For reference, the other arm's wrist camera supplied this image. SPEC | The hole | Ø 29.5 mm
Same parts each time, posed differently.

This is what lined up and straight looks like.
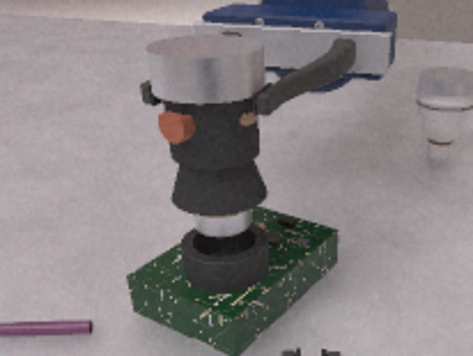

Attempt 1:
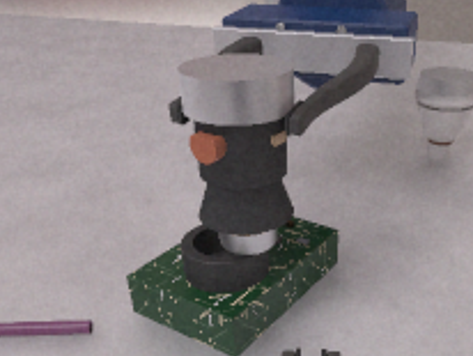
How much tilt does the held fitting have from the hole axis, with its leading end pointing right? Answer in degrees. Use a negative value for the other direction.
0
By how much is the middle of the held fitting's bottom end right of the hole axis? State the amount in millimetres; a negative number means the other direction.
11.0
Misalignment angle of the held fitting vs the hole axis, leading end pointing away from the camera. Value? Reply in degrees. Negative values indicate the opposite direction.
0
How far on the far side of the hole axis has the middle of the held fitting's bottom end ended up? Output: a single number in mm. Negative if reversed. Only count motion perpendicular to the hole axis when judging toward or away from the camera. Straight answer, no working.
-5.3
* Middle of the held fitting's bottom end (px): (248, 240)
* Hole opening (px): (224, 239)

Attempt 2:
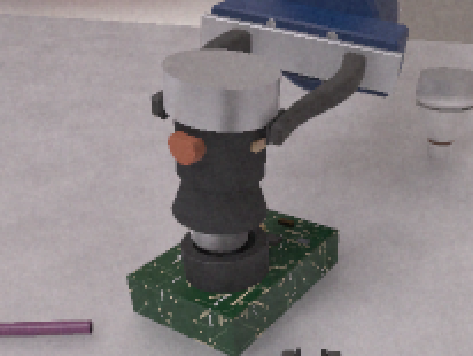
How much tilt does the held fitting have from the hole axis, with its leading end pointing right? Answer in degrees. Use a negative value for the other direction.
-5
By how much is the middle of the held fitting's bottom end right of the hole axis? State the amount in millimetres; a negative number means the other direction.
-1.9
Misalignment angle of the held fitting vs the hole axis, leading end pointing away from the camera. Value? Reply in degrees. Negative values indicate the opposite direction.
6
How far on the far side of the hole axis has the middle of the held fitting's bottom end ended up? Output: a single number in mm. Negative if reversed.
-1.3
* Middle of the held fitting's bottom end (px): (220, 236)
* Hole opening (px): (224, 239)

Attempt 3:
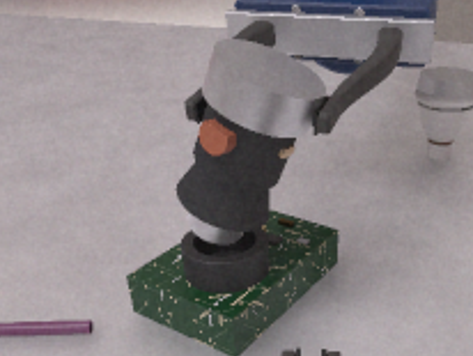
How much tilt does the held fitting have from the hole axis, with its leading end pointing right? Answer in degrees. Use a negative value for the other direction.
-20
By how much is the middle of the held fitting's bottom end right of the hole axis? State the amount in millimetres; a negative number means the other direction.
-3.7
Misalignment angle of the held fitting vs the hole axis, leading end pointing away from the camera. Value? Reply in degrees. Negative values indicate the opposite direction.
10
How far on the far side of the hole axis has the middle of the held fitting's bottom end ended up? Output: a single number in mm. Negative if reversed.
-2.0
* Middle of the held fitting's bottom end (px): (215, 226)
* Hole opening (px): (224, 239)

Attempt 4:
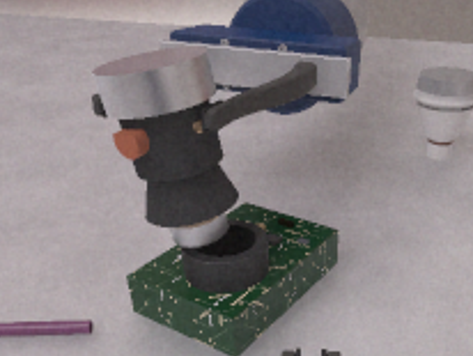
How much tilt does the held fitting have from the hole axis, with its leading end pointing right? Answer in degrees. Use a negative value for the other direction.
8
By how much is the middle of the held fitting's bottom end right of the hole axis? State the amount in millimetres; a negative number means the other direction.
-10.3
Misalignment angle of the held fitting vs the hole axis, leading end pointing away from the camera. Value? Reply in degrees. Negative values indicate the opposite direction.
-3
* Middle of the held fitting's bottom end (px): (201, 233)
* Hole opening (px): (224, 239)

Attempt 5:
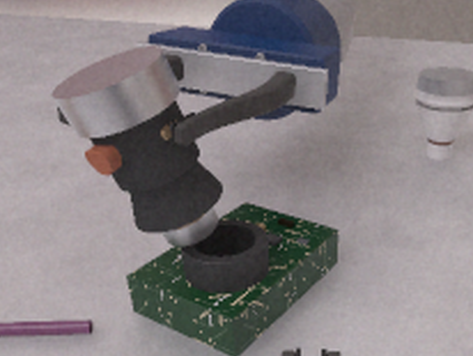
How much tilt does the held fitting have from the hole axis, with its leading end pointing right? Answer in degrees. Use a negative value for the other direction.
18
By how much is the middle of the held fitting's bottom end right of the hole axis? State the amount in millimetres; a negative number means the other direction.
-13.8
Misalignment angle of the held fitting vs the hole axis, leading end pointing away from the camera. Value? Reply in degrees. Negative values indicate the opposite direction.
3
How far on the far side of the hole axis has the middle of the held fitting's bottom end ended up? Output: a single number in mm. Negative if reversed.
5.8
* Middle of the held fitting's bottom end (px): (192, 229)
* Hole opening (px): (224, 239)
